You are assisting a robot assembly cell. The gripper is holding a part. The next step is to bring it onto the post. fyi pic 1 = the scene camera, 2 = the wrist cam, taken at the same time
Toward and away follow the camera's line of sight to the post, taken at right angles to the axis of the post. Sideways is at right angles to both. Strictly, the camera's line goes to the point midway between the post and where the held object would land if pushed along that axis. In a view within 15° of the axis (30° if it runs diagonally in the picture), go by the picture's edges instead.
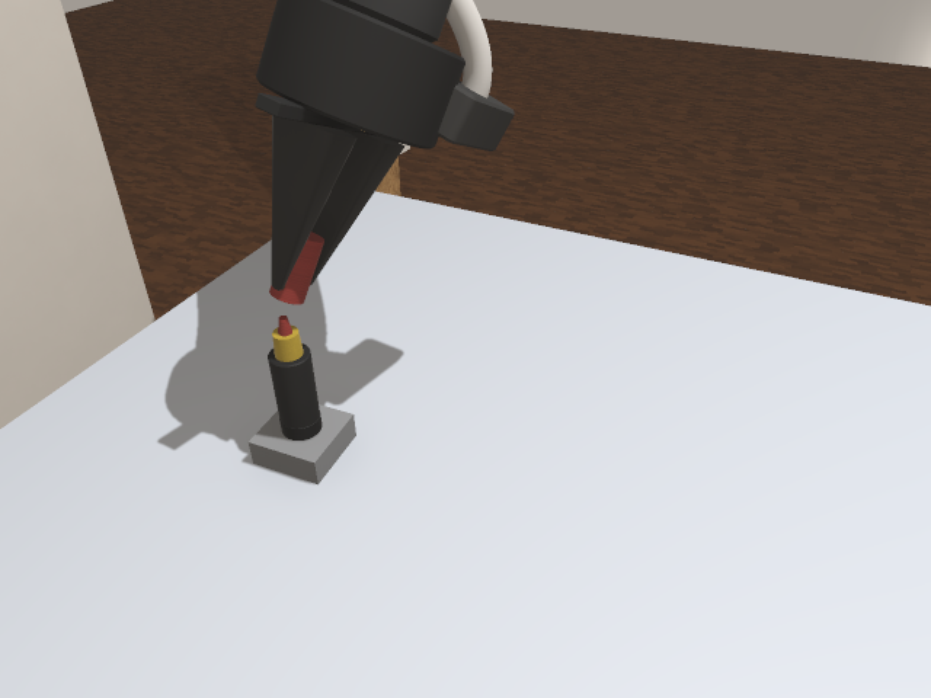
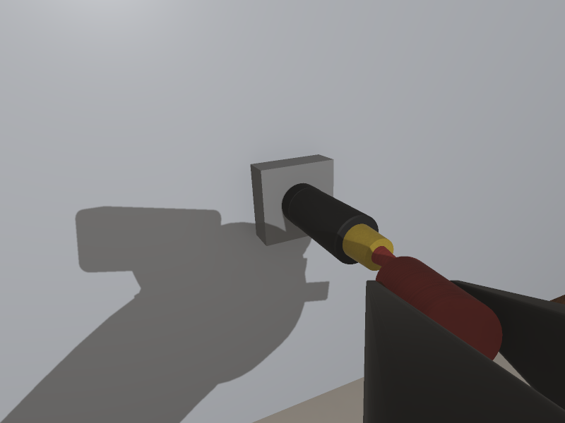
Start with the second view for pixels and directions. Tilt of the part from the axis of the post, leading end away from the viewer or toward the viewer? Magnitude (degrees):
Away, 27°
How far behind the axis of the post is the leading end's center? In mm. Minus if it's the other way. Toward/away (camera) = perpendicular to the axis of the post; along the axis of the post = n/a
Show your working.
The second view: leading end at [402, 283], post at [396, 266]
The first view: leading end at [286, 297], post at [282, 317]
Let g be the gap along the axis, d the offset away from the second view's camera, and s the offset downward in the second view
s ≈ 3.5 mm
In the second view it looks 4.4 mm out along the axis: 0.79 g + 0.62 d - 0.01 s = 4.4
In the first view it looks 3.6 mm across the axis (right is positive): -0.98 d - 0.18 s = 3.6
Solving: g = 9.0 mm, d = -4.3 mm
=> -4.3
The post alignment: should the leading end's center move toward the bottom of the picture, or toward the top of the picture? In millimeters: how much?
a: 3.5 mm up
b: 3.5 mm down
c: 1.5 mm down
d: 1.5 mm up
a
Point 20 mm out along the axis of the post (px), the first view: [276, 283]
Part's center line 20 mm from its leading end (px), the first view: [298, 260]
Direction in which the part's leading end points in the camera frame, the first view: [-0.37, 0.88, 0.32]
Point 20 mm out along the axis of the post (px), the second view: [444, 297]
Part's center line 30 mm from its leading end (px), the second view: [452, 330]
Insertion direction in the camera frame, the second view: [-0.40, -0.32, 0.86]
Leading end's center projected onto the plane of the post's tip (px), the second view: [383, 269]
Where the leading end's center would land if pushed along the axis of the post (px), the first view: [289, 312]
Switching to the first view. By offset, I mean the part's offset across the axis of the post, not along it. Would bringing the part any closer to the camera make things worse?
No
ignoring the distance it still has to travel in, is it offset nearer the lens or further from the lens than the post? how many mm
further from the lens, 4.2 mm
